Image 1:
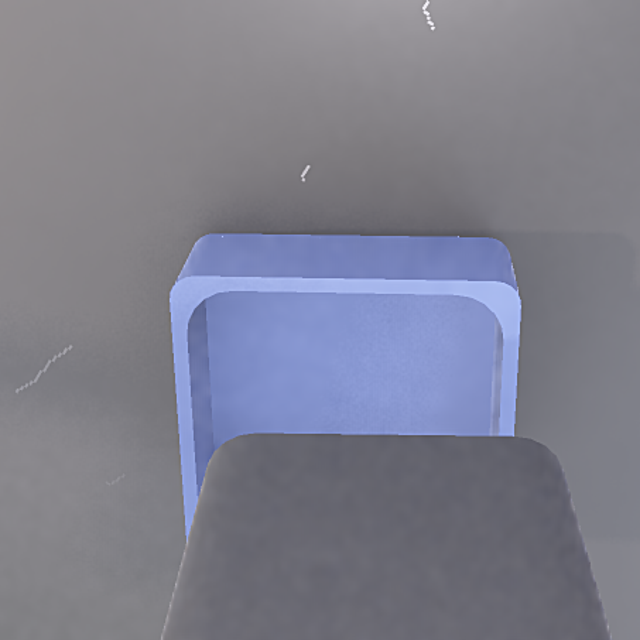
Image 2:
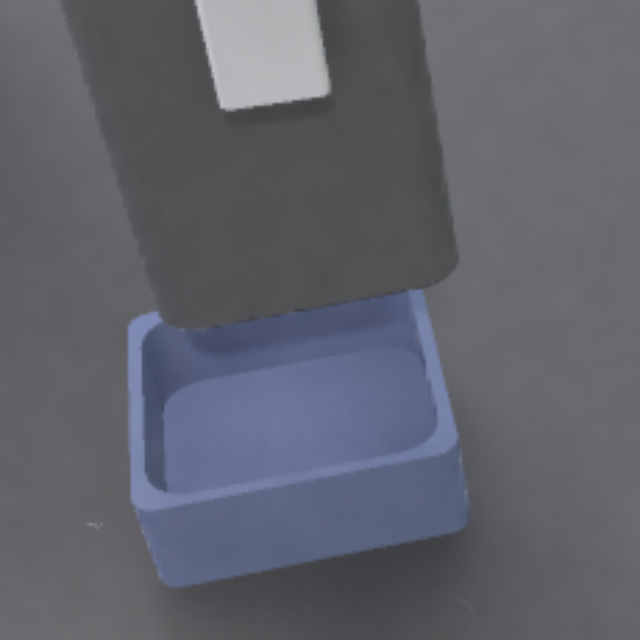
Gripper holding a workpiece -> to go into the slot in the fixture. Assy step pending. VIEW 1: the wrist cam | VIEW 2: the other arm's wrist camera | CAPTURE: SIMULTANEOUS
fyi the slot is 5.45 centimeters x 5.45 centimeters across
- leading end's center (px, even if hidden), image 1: [383, 580]
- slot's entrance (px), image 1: [344, 432]
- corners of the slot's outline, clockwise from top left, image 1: [184, 290], [505, 295], [492, 564], [201, 554]
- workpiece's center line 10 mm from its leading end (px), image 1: [383, 625]
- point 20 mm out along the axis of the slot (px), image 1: [337, 499]
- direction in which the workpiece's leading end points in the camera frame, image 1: [0.04, -0.34, 0.94]
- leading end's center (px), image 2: [301, 230]
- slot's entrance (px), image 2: [284, 380]
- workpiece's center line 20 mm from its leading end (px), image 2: [279, 134]
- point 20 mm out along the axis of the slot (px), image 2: [263, 296]
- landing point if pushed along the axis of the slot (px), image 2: [328, 347]
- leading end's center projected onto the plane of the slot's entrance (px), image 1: [386, 478]

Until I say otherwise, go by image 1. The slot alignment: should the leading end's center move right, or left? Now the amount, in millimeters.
left, 8.1 mm

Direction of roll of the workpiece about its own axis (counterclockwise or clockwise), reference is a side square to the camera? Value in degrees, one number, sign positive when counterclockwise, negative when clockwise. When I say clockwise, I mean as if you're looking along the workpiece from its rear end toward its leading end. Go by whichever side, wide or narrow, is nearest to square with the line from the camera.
-1

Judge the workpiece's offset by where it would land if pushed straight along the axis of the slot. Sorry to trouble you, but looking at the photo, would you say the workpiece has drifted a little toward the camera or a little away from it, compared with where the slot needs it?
away

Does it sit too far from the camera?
Yes.

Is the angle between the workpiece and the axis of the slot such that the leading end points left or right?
left

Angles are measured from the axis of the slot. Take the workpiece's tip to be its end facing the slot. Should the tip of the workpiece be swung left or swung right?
It should be swung right.
